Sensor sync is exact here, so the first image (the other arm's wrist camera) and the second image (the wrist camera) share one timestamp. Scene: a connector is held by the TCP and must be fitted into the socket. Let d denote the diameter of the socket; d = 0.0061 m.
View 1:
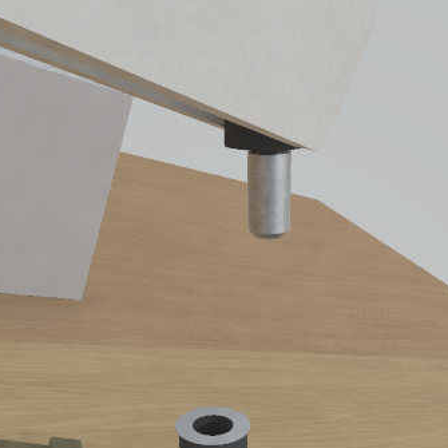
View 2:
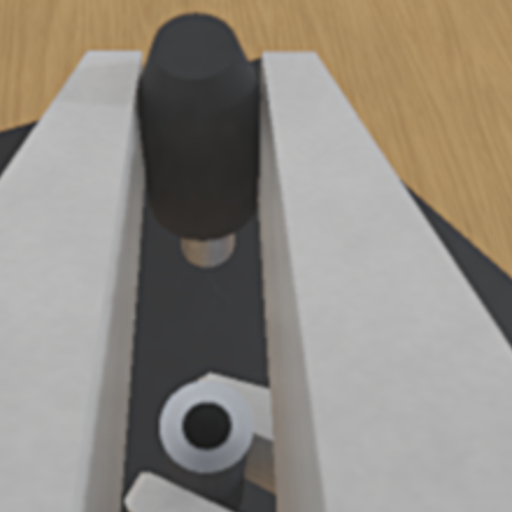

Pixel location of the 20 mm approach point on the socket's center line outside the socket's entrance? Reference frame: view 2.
(208, 353)

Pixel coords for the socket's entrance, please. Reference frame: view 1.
(212, 425)

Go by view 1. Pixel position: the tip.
(268, 235)

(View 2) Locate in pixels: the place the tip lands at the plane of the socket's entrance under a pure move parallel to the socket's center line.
(206, 352)

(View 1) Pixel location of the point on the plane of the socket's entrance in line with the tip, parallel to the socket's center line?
(264, 408)

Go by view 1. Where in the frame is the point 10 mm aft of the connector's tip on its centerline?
(269, 153)

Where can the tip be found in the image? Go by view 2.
(207, 247)

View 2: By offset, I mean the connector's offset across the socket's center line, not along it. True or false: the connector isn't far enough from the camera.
False

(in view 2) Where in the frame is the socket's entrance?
(206, 425)

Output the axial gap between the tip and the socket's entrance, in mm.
26.1 mm

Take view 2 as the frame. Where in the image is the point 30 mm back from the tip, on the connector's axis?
(196, 75)
